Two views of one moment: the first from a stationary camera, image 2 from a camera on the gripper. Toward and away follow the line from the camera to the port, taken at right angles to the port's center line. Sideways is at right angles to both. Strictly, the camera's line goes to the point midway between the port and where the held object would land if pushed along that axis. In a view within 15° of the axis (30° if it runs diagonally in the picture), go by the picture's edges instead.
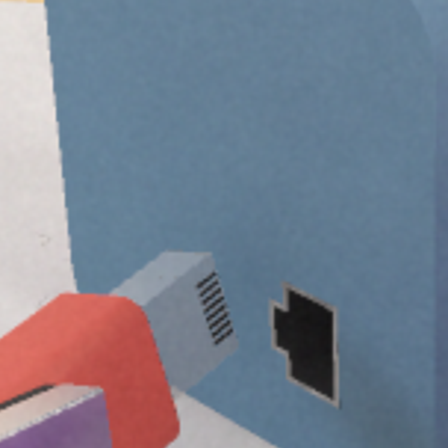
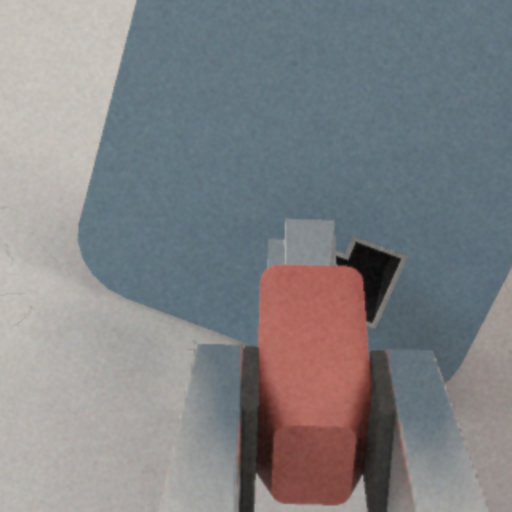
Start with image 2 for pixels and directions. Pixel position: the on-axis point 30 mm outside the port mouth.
[334, 403]
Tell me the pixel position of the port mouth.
[364, 283]
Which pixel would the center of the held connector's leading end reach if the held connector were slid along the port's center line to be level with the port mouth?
[315, 229]
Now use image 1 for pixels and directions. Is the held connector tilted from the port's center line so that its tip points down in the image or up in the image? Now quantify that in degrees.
up, 7°
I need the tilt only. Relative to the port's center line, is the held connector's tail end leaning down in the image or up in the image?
down
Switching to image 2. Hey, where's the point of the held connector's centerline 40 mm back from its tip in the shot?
[312, 445]
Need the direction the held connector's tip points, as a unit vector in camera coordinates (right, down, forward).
[0.03, -0.65, 0.76]
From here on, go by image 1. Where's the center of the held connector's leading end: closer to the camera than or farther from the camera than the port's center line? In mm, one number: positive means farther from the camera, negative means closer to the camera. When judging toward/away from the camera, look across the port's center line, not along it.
3
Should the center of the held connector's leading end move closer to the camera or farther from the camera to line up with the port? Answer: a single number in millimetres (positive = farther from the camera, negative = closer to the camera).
-3
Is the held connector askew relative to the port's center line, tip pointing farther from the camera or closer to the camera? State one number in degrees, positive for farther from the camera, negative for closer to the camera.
8
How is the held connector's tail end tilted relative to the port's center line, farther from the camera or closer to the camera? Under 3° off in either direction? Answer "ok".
closer
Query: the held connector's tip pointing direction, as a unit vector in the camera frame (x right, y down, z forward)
[0.58, -0.44, 0.69]
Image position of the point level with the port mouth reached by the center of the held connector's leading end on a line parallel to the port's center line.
[249, 271]
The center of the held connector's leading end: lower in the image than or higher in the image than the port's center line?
higher
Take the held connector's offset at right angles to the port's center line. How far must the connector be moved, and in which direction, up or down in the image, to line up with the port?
10 mm down
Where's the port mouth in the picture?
[311, 344]
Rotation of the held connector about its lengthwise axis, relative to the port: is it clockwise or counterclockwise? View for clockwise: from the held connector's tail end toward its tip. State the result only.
counterclockwise
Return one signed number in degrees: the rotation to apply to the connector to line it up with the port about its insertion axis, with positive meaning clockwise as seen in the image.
16
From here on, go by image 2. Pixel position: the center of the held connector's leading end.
[307, 254]
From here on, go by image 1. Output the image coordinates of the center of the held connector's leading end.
[203, 297]
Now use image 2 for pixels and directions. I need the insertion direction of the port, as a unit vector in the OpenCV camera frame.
[0.20, -0.60, 0.78]
